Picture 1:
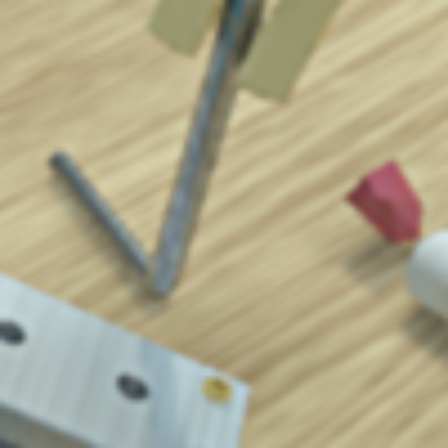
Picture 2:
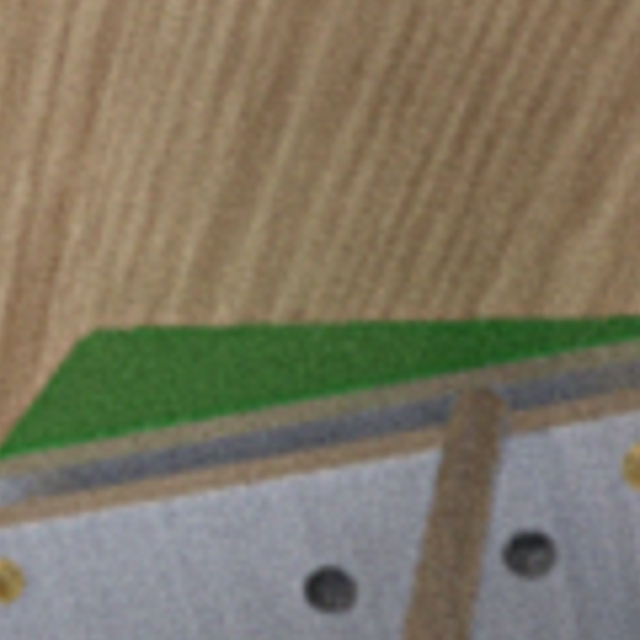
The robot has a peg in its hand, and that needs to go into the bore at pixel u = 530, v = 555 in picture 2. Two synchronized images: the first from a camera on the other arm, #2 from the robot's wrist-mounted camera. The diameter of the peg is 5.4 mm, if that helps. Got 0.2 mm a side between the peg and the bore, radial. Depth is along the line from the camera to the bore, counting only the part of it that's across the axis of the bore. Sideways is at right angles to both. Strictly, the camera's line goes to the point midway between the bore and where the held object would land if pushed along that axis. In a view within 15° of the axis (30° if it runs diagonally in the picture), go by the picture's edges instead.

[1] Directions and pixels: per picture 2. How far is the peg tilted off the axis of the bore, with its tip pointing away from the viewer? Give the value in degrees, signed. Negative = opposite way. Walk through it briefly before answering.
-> Tip at (481, 411)
20 mm back along its center line: (452, 552)
If it were straight, that would be at (486, 507)
The difference has a component of 45.2 px away from the viewer
At about 11.4 px/mm, that's 45.2 / 11.4 = 4.0 mm
Its tail end leans asin(4.0 / 20) = 12° that way, so its tip points toward the viewer
Answer: -12
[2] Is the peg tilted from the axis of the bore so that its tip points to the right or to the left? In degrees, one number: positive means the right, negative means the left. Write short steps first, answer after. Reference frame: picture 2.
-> Tip at (481, 411)
20 mm back along its center line: (452, 552)
If it were straight, that would be at (486, 507)
The difference has a component of 39.0 px to the left
At about 12.79 px/mm, that's 39.0 / 12.79 = 3.0 mm
Its tail end leans asin(3.0 / 20) = 9° that way, so its tip points to the right
Answer: 9
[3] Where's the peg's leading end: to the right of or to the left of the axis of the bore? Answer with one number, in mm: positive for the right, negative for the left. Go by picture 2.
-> -3.4
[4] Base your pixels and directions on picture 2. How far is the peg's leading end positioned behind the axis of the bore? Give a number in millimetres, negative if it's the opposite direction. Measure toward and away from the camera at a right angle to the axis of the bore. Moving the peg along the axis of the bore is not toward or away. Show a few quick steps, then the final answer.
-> Picture 2: tip at (481, 411), bore at (530, 555)
Picture 1: tip at (162, 281), bore at (132, 388)
Let g be the gap along the axis, d the offset away from picture 2's camera, and s the offset to the right in picture 2
s ≈ -3.4 mm
In picture 2 it looks -13.5 mm out along the axis: 0.47 g + 0.88 d + 0.02 s = -13.5
In picture 1 it looks 17.0 mm out along the axis: 0.79 g - 0.62 d + 0.02 s = 17.0
Solving: g = 6.8 mm, d = -18.9 mm
Answer: -18.9
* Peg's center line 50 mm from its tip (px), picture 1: (235, 34)
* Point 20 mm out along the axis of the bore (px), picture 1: (185, 293)
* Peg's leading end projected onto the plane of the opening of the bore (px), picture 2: (479, 384)
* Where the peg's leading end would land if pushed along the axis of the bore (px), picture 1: (145, 312)
